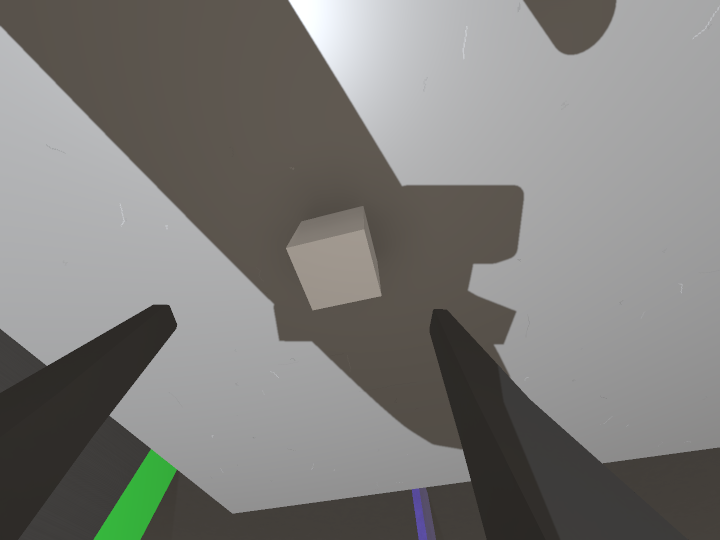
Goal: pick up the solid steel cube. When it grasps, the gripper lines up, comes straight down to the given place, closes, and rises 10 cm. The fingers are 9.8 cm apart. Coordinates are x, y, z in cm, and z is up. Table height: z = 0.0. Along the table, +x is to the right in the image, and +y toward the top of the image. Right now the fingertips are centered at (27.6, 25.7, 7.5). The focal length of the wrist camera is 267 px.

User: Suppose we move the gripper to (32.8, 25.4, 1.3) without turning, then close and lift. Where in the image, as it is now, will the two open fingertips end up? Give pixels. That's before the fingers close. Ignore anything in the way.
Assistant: (327, 250) and (494, 253)

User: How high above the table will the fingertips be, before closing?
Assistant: 1.3 cm

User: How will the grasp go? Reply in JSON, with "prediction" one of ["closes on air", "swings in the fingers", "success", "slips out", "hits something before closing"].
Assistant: {"prediction": "hits something before closing"}
